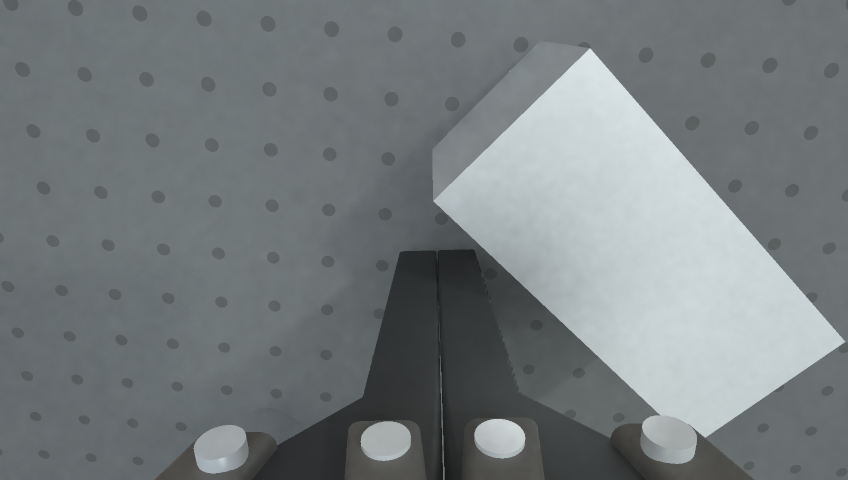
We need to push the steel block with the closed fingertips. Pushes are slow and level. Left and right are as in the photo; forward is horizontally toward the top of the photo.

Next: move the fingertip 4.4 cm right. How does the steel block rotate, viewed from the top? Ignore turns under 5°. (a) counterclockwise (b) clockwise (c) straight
a

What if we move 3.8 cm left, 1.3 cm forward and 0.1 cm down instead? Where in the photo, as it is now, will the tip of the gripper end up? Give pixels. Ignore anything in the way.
(230, 235)

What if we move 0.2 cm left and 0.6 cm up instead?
(426, 320)
